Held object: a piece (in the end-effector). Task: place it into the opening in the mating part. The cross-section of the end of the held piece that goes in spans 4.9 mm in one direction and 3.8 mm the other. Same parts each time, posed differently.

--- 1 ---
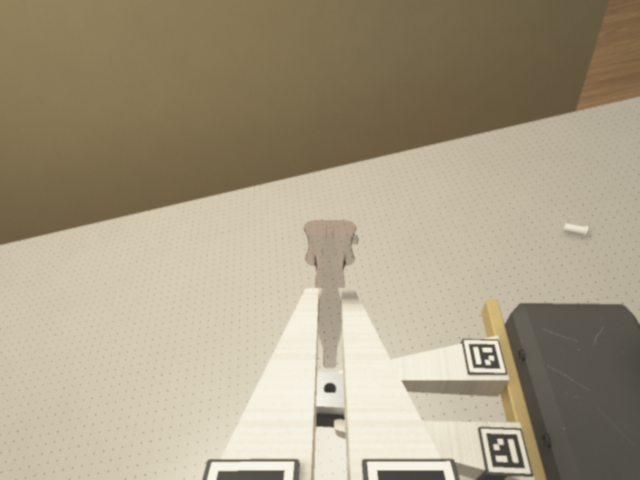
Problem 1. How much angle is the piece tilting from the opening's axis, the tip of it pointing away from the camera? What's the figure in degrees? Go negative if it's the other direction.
-11.5

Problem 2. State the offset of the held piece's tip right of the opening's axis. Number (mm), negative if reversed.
-0.1

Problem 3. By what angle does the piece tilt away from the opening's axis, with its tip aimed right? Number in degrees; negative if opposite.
0.2

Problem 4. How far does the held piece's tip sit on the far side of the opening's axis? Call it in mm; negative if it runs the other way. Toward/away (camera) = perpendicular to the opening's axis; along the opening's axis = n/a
-3.2
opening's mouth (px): [329, 388]

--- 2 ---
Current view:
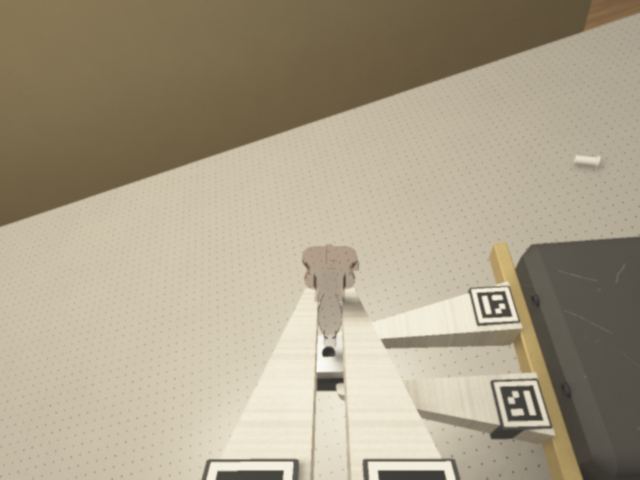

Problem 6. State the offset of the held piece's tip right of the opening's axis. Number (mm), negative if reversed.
1.1

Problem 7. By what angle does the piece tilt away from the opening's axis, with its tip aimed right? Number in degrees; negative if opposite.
-3.3

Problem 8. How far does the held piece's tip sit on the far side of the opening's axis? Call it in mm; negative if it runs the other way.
0.5
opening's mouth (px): [328, 352]

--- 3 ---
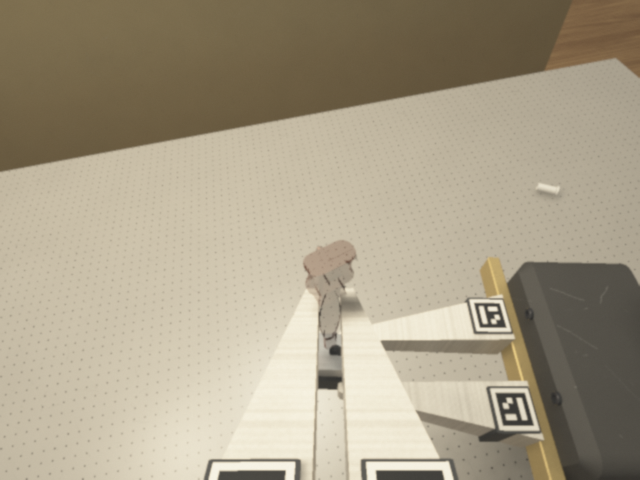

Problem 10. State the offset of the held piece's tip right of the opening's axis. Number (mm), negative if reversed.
-2.9

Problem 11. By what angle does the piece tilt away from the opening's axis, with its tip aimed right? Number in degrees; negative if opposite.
6.2
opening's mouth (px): [335, 351]
